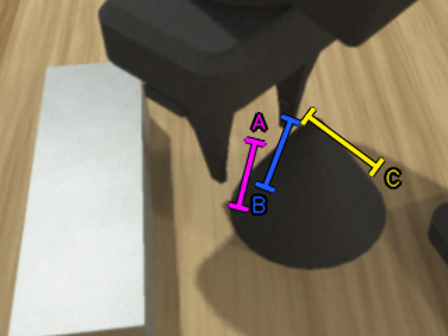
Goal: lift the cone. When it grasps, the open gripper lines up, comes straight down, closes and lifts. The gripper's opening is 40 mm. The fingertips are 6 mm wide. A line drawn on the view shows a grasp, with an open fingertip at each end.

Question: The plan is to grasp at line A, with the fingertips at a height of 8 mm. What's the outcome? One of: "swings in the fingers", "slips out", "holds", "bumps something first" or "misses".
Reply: bumps something first
